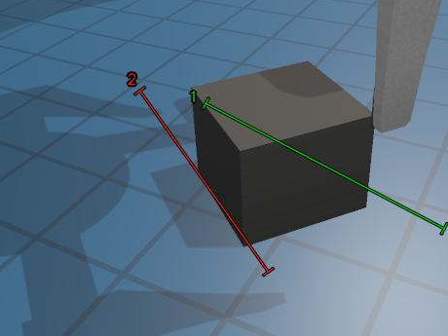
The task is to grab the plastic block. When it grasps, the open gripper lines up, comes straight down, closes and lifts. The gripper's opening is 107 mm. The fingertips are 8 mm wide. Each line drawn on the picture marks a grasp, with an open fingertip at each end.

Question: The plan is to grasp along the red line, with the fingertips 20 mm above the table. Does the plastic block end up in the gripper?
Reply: No.
